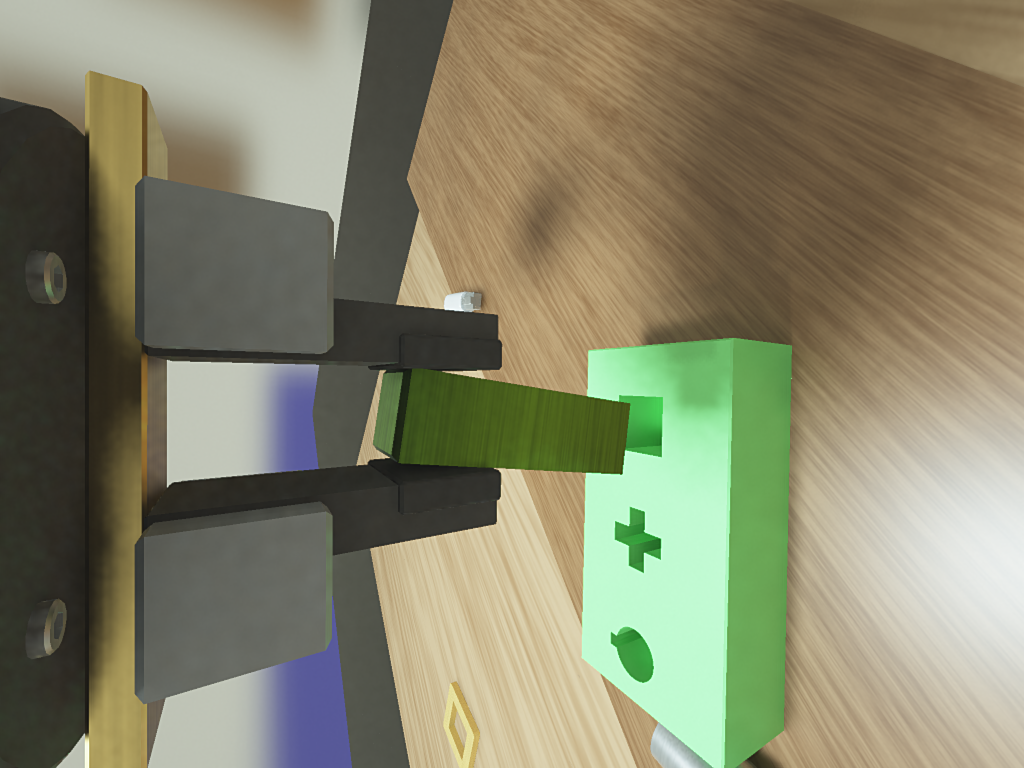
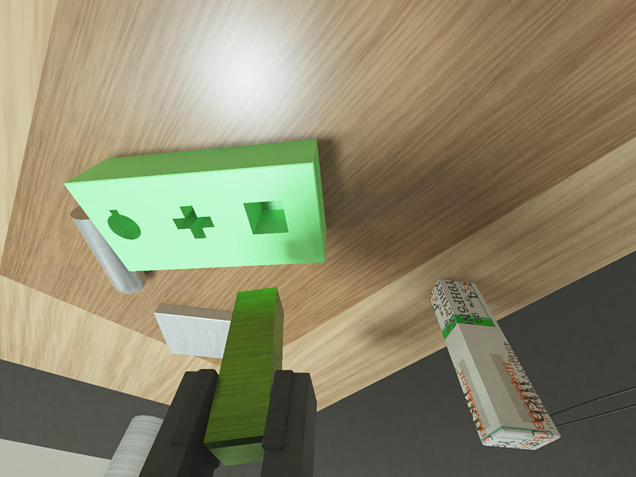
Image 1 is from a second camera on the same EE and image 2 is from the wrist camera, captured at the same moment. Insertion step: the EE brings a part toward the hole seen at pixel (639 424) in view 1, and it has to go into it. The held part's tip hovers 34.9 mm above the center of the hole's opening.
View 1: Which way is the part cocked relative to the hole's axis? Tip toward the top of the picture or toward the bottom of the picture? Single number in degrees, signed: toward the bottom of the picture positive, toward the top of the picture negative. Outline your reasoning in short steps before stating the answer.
Tip at (605, 435)
50 mm back along its center line: (414, 413)
If it were straight, that would be at (413, 446)
The difference has a component of 32.1 px toward the top of the picture
At about 5.17 px/mm, that's 32.1 / 5.17 = 6.2 mm
Its back end leans asin(6.2 / 50) = 7° that way, so its tip points toward the bottom of the picture
Answer: 7
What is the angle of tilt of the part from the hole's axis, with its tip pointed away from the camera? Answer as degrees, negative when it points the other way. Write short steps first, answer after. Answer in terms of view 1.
Tip at (605, 435)
50 mm back along its center line: (414, 413)
If it were straight, that would be at (413, 446)
The difference has a component of 0.6 px further from the camera
At about 1.7 px/mm, that's 0.6 / 1.7 = 0.4 mm
Its back end leans asin(0.4 / 50) = 0° that way
Answer: 0
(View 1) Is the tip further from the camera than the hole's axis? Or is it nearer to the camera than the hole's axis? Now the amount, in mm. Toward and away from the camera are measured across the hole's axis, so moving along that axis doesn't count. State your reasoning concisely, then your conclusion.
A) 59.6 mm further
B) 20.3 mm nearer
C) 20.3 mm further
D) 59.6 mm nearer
View 1: tip at (605, 435), hole at (639, 424)
View 2: tip at (261, 300), hole at (266, 218)
Let g be the gap along the axis, d the offset away from view 1's camera, and s the offset downward in view 1
s ≈ 2.6 mm
In view 1 it looks 8.3 mm out along the axis: 0.67 g + 0.74 d - 0.01 s = 8.3
In view 2 it looks 35.2 mm out along the axis: 0.59 g - 0.66 d + 0.47 s = 35.2
Solving: g = 34.9 mm, d = -20.3 mm
Answer: B
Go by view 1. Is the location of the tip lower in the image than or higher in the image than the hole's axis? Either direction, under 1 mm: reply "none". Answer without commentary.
Lower
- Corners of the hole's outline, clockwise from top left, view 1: (618, 395), (663, 397), (661, 457), (617, 449)
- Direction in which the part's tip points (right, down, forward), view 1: [0.86, 0.14, 0.50]
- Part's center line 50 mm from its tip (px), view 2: (246, 431)
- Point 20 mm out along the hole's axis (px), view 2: (257, 243)
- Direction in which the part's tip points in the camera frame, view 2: [-0.08, -0.59, 0.81]
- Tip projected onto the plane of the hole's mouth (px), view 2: (275, 249)
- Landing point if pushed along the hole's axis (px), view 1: (693, 430)
